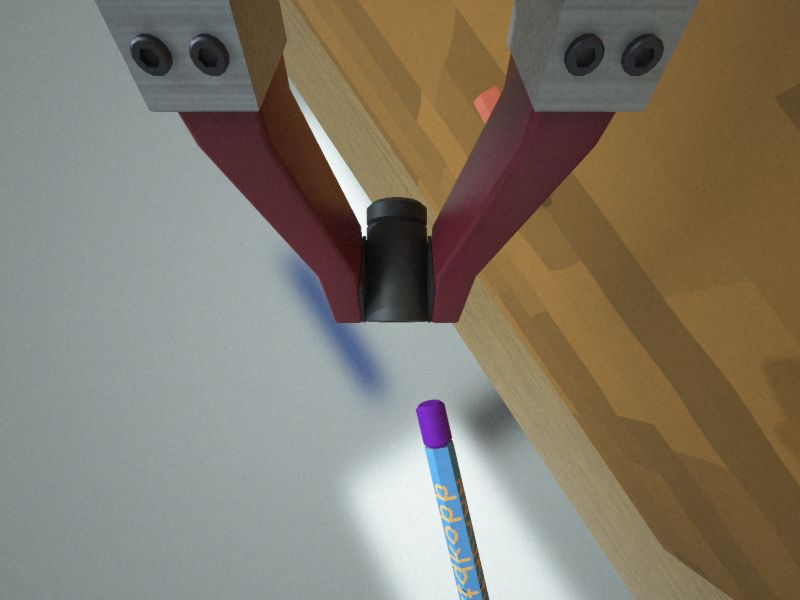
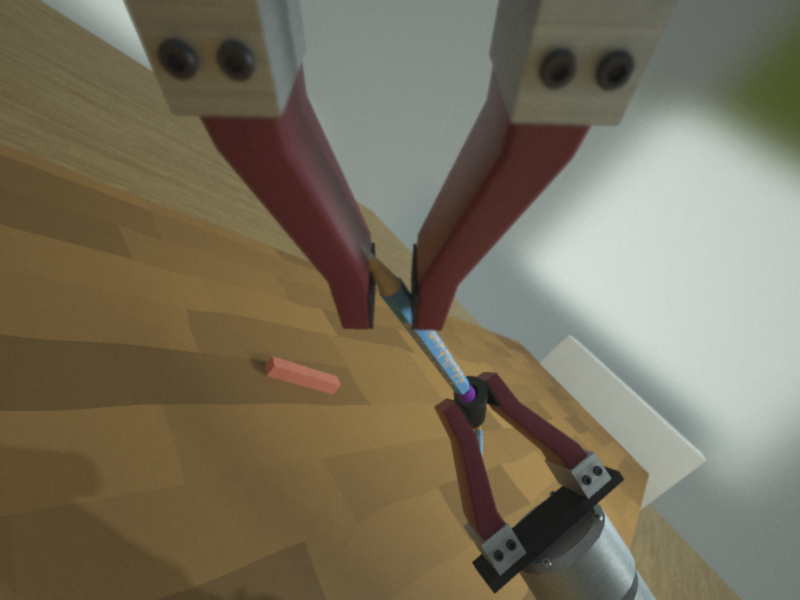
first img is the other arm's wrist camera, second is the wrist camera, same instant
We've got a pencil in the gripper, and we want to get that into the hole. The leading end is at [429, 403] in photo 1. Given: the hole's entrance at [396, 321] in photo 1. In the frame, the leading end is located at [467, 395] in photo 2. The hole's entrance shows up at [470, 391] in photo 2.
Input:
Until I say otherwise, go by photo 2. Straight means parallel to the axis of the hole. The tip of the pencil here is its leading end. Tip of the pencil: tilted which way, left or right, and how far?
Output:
14° to the right
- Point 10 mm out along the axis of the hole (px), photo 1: [396, 356]
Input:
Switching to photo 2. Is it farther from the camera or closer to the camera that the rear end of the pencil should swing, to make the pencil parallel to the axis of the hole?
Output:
Farther
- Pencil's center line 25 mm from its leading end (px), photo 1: [450, 494]
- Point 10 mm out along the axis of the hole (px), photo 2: [470, 382]
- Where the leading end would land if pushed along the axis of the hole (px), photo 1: [428, 320]
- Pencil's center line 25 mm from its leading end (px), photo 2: [453, 374]
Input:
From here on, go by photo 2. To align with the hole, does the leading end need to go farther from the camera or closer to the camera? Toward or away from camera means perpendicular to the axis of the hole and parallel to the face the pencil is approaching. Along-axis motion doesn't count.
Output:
Farther
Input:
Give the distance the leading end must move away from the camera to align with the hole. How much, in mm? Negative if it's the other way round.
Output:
11.6
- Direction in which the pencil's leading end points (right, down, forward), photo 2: [0.38, 0.51, 0.77]
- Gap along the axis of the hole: 21.7 mm
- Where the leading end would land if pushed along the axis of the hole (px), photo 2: [467, 412]
